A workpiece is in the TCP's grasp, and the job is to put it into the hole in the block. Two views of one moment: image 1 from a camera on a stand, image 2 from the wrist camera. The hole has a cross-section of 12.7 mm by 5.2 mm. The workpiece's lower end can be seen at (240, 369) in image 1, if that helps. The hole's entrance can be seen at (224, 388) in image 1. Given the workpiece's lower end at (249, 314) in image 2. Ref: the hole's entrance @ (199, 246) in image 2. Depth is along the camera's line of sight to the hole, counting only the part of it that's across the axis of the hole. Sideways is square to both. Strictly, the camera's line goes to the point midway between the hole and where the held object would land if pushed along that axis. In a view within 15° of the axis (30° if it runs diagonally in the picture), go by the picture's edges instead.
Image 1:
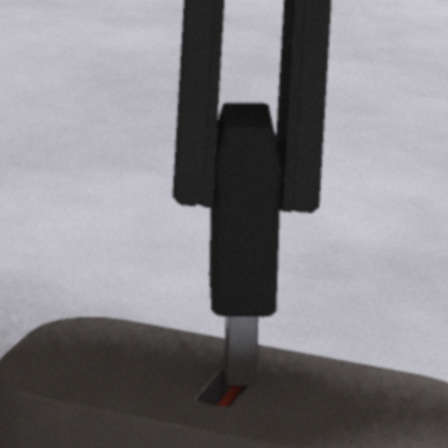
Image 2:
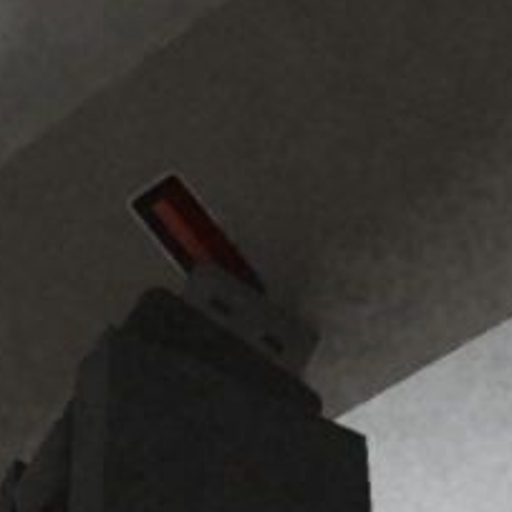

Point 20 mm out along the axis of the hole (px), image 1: (234, 262)
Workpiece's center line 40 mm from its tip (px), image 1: (246, 117)
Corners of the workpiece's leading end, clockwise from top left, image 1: (223, 353), (253, 353), (256, 386), (226, 386)
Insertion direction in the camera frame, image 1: [-0.05, 0.95, 0.31]
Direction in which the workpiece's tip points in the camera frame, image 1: [-0.01, 0.95, 0.33]
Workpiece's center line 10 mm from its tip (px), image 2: (219, 368)
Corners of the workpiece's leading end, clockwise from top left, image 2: (204, 253), (322, 335), (294, 373), (176, 292)
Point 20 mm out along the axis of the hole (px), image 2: (129, 365)
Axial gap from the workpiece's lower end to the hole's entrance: 0 mm
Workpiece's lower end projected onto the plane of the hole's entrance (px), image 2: (250, 312)
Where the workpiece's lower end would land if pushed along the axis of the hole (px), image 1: (239, 371)
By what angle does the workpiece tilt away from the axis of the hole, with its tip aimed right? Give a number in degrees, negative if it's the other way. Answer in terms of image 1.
+3
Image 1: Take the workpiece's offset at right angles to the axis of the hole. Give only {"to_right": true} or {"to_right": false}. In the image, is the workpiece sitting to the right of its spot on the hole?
{"to_right": true}
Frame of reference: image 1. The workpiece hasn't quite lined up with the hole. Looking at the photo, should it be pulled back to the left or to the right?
It should be pulled back to the left.
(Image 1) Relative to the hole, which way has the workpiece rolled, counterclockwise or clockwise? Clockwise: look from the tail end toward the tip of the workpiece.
Counterclockwise
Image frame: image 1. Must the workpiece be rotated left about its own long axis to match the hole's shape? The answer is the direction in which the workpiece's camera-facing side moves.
Yes
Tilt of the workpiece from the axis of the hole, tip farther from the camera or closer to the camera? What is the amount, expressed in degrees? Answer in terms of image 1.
Farther, 1 deg
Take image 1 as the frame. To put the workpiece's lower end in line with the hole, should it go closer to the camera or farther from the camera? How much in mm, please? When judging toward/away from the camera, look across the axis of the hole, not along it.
Closer, 7 mm
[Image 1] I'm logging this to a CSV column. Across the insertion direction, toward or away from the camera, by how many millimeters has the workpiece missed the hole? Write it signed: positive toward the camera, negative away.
-7
